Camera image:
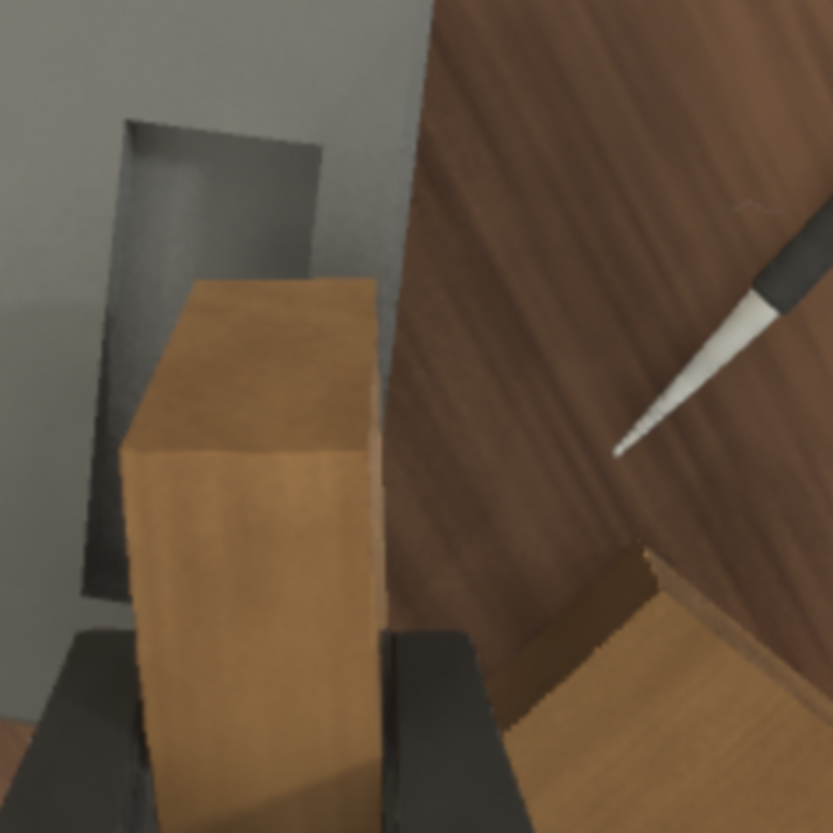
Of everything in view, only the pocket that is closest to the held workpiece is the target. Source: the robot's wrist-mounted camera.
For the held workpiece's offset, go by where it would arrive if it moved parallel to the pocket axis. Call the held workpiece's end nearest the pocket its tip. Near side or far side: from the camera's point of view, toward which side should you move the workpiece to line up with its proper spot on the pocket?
Near side

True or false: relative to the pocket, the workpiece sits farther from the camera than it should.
True

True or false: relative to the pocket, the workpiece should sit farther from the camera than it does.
False

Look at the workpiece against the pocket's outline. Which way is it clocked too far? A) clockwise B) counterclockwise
B

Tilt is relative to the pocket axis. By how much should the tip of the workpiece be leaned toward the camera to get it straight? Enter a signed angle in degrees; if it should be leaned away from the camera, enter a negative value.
-5°

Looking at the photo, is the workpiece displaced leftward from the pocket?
No

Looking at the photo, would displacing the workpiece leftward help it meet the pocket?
Yes
